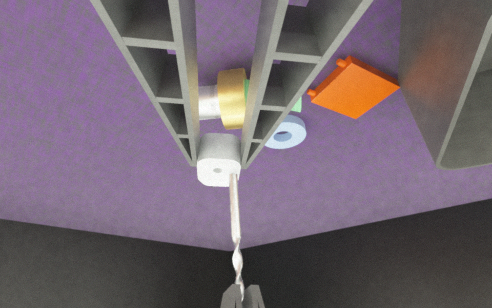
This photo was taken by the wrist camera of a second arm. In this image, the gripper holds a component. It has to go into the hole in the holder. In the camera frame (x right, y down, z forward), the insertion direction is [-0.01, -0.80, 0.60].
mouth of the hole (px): (217, 170)
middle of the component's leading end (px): (232, 173)
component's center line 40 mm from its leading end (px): (238, 271)
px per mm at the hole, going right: 2.2
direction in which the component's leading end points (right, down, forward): [-0.07, -0.94, 0.34]
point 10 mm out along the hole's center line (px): (216, 190)
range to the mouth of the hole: 11.1 cm

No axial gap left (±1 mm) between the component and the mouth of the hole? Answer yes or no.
yes
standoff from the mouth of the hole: 0.6 mm
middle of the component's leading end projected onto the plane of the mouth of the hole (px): (232, 172)

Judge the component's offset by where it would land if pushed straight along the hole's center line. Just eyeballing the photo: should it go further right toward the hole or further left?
It should go further left.

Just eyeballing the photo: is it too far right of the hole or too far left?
It's too far right.

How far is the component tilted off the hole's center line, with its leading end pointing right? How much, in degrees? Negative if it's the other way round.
-5

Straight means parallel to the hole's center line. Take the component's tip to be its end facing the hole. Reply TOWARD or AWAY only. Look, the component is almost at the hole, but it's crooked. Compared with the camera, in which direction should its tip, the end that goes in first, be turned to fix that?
AWAY

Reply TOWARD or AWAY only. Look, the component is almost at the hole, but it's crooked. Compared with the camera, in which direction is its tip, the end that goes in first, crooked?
TOWARD
